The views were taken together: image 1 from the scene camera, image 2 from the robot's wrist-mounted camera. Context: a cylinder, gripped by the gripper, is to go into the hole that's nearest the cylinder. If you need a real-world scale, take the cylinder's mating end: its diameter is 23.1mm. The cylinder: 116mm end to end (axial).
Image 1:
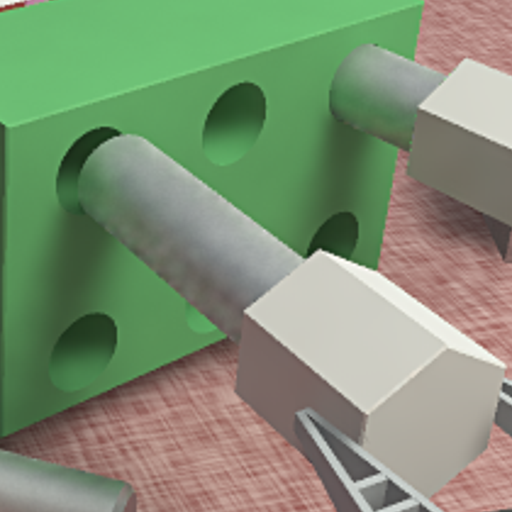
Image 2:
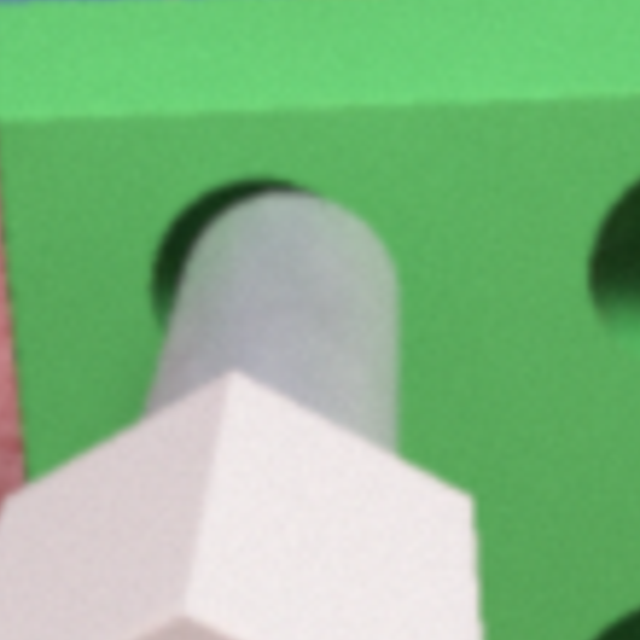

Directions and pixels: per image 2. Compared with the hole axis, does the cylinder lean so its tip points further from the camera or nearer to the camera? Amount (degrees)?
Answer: 3 degrees further
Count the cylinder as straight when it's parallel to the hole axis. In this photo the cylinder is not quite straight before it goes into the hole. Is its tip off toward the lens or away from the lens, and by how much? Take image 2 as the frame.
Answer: Away from the lens, 3°
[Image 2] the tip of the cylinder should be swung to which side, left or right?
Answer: left
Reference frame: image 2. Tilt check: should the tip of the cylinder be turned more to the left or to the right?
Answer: left
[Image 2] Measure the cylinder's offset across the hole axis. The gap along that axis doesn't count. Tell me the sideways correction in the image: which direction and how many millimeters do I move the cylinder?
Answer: Left, 3 mm
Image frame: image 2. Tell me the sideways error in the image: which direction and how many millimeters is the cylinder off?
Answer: Right, 3 mm
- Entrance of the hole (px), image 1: (93, 171)
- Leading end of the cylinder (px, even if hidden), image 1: (114, 174)
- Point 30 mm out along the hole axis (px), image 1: (175, 220)
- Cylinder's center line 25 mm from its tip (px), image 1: (168, 219)
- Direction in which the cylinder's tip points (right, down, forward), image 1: [-0.49, -0.46, 0.74]
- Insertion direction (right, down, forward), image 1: [-0.63, -0.42, 0.66]
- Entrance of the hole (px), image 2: (258, 285)
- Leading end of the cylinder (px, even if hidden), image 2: (292, 295)
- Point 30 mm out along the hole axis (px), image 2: (291, 381)
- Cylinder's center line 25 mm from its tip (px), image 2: (280, 376)
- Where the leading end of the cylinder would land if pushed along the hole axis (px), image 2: (287, 283)
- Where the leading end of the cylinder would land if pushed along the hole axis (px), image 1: (103, 168)
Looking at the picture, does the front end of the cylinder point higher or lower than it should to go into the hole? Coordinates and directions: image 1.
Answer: higher
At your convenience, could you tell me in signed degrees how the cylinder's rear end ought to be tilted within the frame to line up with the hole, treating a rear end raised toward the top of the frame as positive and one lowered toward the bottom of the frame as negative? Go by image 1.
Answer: +6°
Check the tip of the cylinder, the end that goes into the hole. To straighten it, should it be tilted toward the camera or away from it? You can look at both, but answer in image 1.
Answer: Toward the camera
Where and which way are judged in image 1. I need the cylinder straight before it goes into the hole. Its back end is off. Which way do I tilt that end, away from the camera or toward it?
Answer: Away from the camera.
